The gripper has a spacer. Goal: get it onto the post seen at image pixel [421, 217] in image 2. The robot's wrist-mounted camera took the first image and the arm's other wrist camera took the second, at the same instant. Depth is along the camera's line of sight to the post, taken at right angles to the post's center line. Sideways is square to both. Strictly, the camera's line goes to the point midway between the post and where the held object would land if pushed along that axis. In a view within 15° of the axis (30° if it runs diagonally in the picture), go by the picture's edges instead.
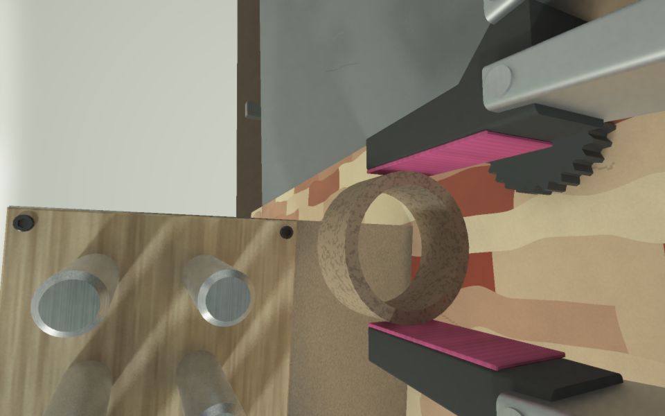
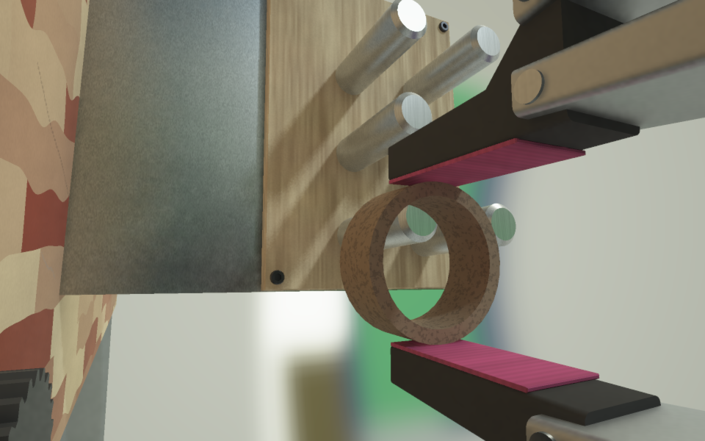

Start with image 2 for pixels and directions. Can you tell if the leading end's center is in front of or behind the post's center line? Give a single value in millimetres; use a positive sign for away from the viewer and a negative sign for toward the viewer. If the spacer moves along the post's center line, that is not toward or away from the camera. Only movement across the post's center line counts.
-33.8

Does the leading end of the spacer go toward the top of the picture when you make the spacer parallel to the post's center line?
No

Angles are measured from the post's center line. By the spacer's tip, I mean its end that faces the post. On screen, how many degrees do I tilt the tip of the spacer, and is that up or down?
3.9°, down

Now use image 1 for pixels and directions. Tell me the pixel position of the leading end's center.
(378, 246)

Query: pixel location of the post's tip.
(228, 299)

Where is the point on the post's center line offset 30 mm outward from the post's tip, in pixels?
(254, 324)

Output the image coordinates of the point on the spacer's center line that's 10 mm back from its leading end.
(401, 246)

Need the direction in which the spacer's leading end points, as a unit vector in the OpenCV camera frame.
[-0.43, 0.09, 0.90]

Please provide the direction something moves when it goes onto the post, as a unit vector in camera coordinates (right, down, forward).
[-0.43, 0.02, 0.90]

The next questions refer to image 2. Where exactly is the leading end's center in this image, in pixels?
(403, 261)

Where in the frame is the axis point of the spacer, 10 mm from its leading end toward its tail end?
(428, 261)

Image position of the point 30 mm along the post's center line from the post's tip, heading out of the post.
(484, 200)

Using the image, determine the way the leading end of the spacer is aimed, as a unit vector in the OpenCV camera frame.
[-0.43, 0.09, 0.90]

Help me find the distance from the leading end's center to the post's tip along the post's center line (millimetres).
32.8

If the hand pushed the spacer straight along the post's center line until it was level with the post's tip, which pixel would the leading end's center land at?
(344, 268)

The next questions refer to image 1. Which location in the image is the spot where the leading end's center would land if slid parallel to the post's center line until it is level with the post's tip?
(324, 239)

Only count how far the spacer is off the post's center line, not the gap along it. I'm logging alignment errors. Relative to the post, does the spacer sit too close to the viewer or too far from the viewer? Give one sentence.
It sits too far from the viewer.

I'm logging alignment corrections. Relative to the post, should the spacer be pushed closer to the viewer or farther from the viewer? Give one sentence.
It should be pushed closer to the viewer.
